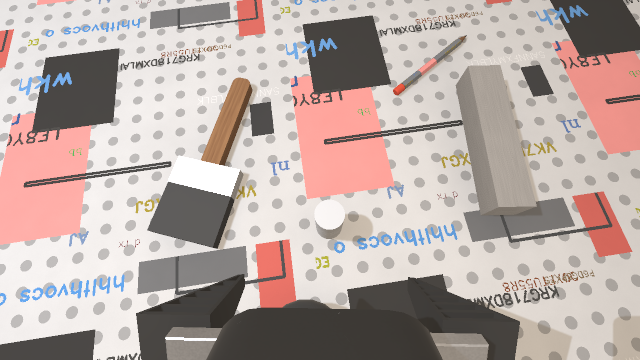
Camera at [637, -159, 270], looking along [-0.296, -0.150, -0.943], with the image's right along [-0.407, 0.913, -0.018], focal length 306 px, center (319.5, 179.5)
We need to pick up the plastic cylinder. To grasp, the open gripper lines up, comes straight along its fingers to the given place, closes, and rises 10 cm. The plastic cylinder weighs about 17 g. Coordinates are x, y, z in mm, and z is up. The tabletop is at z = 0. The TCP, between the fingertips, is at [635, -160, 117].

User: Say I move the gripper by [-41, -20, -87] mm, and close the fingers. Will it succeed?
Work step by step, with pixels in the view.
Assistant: Open fingertips: [274, 222] and [372, 224]
Their height above the table: 30 mm
Way in: clear.
The fingers overlap it by 18 mm from their tips.
Width at the pads: 22 mm
Once gripped, the pads press on it about 5° from head-on.
Weight: about 17 g
Center of mass: [329, 220]
The pads can hold that.
Answer: Yes.

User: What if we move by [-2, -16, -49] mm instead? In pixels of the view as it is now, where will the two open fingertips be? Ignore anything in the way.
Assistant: [244, 267] and [365, 269]

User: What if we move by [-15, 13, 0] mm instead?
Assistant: [284, 262] and [444, 264]

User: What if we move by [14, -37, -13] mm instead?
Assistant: [175, 277] and [323, 279]

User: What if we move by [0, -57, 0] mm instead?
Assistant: [144, 231] and [297, 233]

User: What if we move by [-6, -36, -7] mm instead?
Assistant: [193, 240] and [341, 243]

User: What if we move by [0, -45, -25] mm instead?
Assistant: [187, 248] and [321, 250]

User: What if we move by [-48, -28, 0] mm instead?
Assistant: [242, 172] and [386, 173]
